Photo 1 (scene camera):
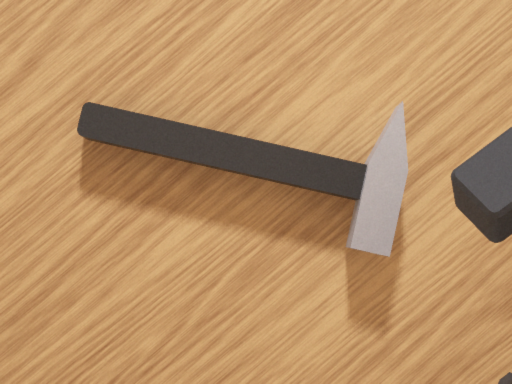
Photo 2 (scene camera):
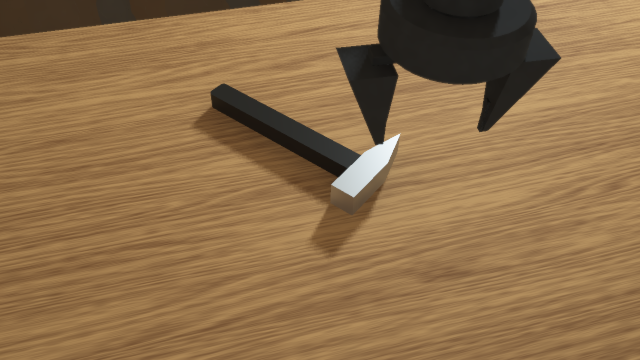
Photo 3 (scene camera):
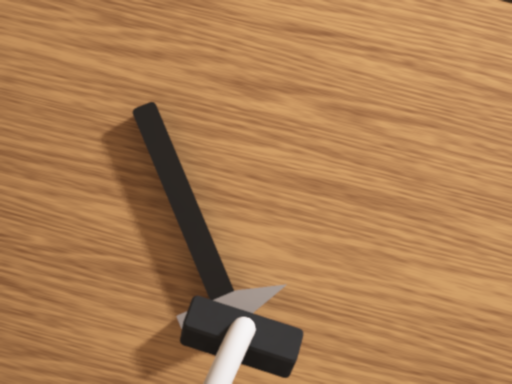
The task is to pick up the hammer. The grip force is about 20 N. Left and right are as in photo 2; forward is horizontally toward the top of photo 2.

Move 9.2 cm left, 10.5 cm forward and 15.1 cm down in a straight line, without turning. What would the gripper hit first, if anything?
The hammer
